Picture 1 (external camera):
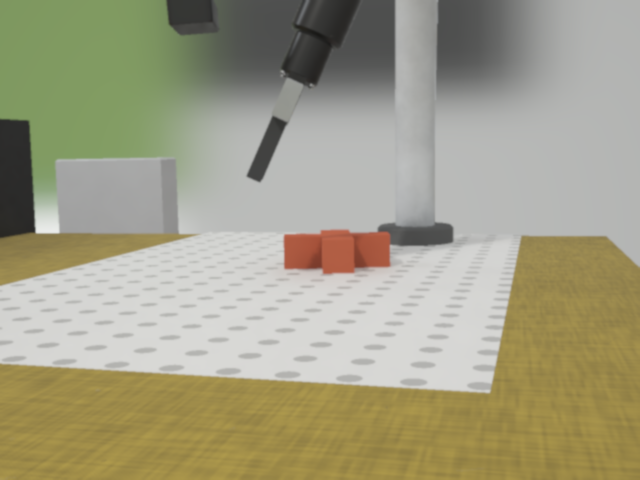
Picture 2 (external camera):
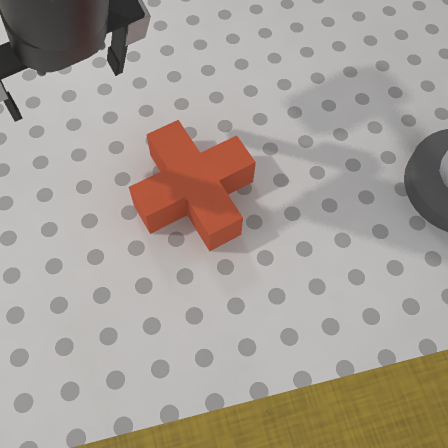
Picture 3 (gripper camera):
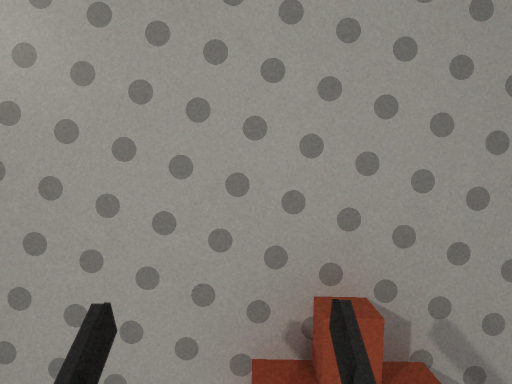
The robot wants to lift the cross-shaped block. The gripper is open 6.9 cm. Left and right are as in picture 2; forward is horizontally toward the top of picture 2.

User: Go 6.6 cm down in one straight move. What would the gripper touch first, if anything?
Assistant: Nothing
